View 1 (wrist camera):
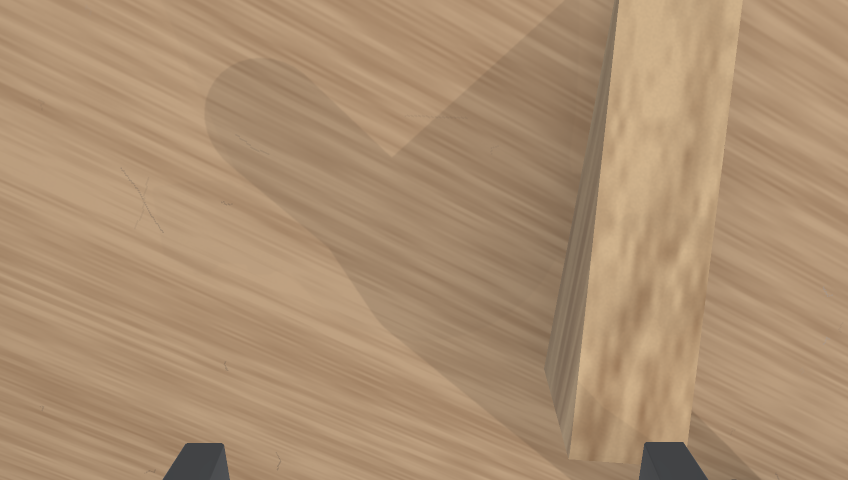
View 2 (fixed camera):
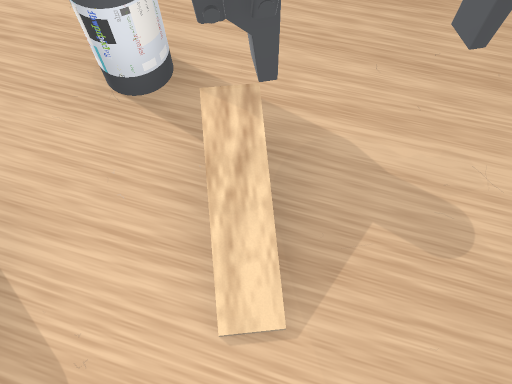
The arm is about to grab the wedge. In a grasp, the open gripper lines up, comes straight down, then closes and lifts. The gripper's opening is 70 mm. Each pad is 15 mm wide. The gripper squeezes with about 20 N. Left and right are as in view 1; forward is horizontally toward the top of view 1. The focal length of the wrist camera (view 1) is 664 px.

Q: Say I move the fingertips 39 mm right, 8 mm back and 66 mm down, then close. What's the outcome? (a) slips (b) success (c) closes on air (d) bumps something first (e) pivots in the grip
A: b

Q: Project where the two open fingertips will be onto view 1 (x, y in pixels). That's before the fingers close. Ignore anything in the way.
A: (447, 319) and (710, 317)
